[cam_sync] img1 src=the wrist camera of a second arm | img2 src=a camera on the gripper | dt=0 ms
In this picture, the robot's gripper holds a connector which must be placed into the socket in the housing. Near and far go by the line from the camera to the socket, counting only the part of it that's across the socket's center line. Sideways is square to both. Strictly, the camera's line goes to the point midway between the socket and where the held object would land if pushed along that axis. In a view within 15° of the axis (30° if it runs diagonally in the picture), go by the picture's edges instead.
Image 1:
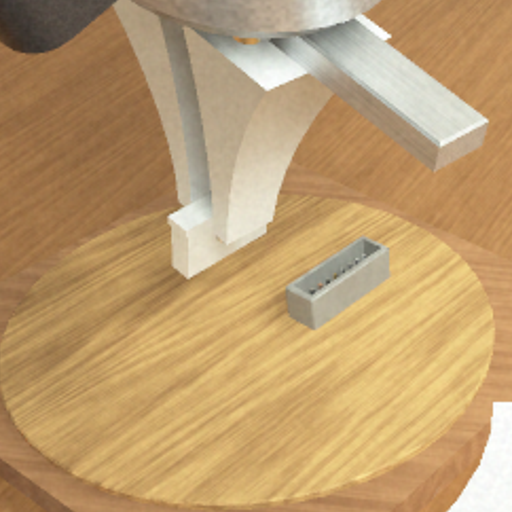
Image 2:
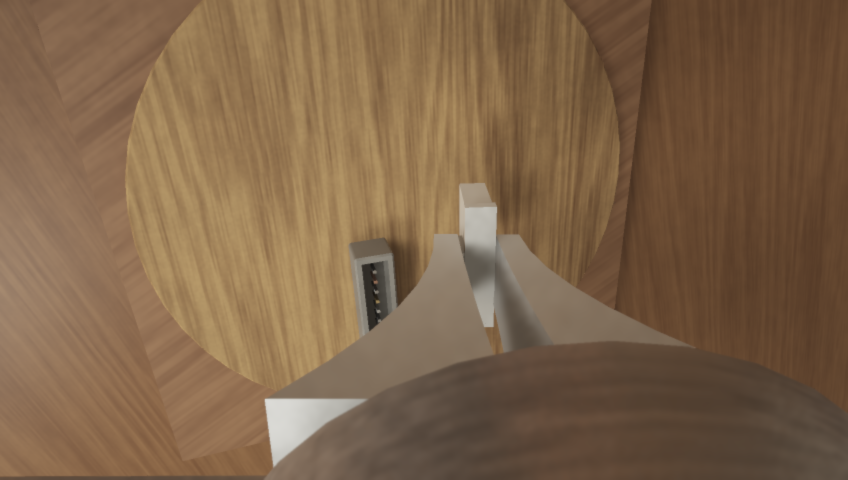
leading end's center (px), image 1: [220, 249]
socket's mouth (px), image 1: [338, 266]
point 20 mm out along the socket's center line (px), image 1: [332, 189]
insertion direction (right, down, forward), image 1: [-0.04, 0.73, 0.69]
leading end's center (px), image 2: [471, 235]
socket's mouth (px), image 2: [379, 310]
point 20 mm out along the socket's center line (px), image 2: [400, 365]
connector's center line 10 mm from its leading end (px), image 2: [476, 257]
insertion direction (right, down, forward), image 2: [-0.27, -0.41, 0.87]
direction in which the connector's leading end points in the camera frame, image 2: [-0.02, -0.42, 0.91]
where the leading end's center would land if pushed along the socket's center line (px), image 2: [463, 227]
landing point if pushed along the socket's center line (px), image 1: [223, 266]

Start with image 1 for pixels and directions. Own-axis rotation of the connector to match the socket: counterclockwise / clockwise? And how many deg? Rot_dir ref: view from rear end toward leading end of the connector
1 degree counterclockwise

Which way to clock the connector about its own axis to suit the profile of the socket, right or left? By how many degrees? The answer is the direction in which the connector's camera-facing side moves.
1 degree right

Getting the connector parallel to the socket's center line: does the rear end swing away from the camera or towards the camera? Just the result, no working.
away

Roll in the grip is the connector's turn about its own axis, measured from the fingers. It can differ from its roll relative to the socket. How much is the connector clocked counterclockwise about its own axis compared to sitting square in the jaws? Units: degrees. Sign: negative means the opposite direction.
3

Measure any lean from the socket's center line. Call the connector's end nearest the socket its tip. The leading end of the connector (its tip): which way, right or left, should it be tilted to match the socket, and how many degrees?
Right, 9°

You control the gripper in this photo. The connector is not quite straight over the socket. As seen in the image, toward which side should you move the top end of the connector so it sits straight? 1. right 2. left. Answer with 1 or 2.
2
